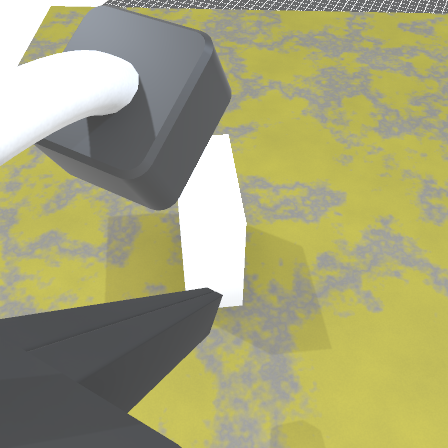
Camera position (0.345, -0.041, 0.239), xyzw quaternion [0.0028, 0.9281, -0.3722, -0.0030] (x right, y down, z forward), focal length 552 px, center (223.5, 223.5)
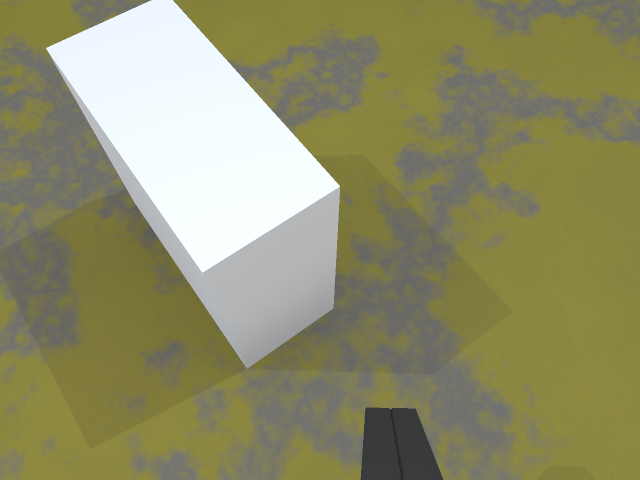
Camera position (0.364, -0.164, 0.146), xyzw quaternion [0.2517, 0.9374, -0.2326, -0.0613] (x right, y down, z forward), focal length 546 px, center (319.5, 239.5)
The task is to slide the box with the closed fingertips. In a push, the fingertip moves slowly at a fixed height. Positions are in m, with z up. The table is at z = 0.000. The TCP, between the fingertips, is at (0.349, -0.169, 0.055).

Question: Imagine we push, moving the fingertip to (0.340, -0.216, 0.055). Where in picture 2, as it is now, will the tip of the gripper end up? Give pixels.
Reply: (294, 199)

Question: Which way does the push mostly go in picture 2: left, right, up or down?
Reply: up

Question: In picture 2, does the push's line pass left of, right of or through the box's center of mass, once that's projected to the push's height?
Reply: Right of it

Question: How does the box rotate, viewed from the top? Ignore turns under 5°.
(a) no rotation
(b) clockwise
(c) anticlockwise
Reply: c
